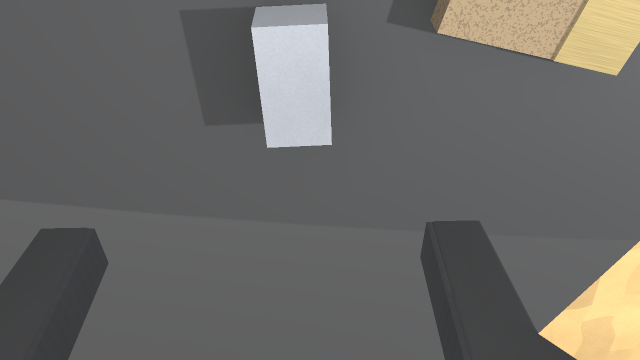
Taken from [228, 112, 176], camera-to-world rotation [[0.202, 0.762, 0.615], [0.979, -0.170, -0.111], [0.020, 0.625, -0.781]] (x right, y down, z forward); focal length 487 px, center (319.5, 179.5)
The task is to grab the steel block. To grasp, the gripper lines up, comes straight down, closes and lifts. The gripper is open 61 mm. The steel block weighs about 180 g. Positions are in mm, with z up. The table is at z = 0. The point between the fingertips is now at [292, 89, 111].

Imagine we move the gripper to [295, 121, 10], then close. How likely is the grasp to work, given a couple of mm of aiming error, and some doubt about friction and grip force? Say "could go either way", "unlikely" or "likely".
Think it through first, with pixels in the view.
Open fingertips: [287, 26] and [462, 24]
Their height above the table: 10 mm
Way in: a finger hits the steel block at [285, 49].
Answer: unlikely
